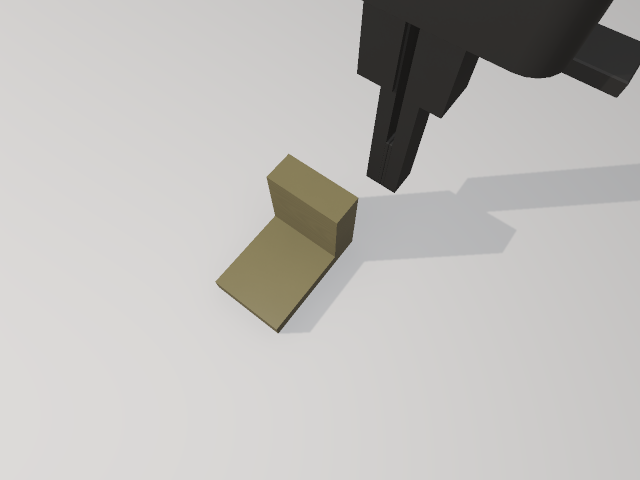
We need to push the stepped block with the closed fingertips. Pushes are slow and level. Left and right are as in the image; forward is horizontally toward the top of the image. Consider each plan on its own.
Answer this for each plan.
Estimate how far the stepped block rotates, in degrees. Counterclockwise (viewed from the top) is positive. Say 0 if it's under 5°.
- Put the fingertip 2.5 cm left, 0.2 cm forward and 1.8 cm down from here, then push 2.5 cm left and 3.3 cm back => 0
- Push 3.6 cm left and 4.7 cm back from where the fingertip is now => -36
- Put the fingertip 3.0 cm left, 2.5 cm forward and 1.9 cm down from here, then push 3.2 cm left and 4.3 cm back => 17
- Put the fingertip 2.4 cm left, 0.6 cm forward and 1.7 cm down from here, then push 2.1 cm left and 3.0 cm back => 0
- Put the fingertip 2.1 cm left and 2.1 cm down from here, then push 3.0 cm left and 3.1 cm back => 0
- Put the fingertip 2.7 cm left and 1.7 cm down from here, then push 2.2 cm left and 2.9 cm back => 0
